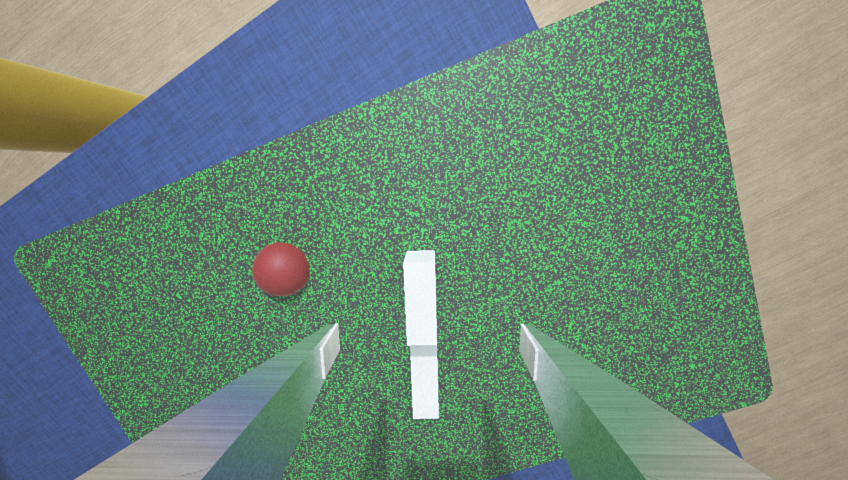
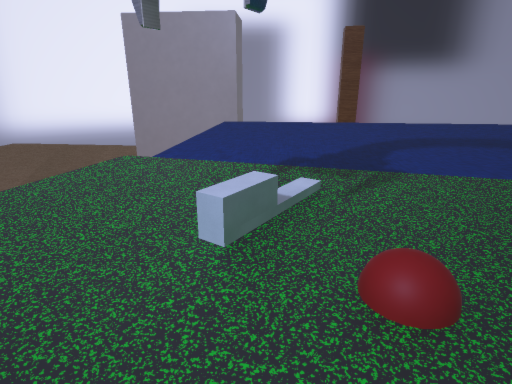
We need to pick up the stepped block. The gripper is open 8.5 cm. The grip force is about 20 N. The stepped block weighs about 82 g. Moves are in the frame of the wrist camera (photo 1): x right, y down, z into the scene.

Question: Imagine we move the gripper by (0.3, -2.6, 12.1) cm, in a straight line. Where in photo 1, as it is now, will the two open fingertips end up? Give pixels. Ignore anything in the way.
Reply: (380, 263) and (481, 263)

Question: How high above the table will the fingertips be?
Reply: 2.3 cm

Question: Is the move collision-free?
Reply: Yes.

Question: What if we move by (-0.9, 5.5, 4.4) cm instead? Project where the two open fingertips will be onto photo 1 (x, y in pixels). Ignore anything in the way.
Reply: (343, 405) and (483, 406)

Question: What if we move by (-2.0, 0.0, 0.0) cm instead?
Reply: (296, 337) and (476, 338)

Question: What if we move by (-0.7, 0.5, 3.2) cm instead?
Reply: (341, 329) and (490, 330)

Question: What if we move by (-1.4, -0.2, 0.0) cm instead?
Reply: (309, 331) and (490, 332)

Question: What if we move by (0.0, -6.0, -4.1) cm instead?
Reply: (308, 198) and (556, 196)

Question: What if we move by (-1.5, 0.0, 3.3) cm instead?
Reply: (328, 319) and (475, 319)

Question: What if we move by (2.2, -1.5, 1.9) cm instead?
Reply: (389, 298) and (550, 298)

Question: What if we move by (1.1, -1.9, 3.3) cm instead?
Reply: (373, 286) and (522, 286)
